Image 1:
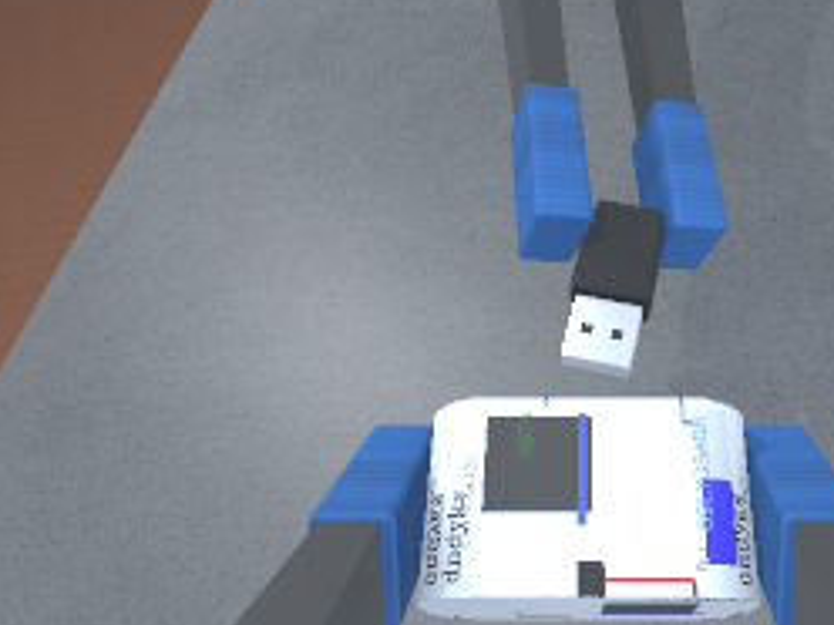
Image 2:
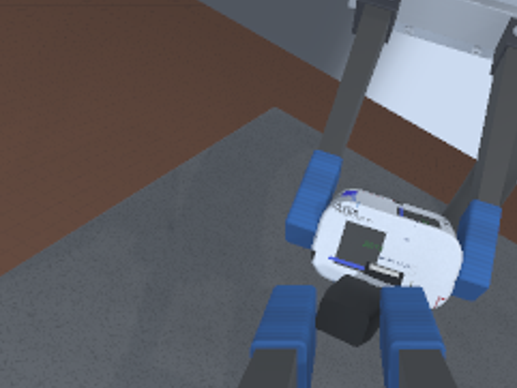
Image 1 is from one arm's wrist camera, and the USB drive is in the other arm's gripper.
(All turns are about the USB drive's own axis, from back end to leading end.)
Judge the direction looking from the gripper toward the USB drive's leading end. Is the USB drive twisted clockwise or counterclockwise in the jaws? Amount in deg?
18° clockwise

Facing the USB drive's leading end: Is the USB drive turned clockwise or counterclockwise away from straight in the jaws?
Counterclockwise

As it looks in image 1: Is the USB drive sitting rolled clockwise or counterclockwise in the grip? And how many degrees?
18° counterclockwise

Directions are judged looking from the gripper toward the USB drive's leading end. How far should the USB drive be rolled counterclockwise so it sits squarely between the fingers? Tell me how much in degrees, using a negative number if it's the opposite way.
18
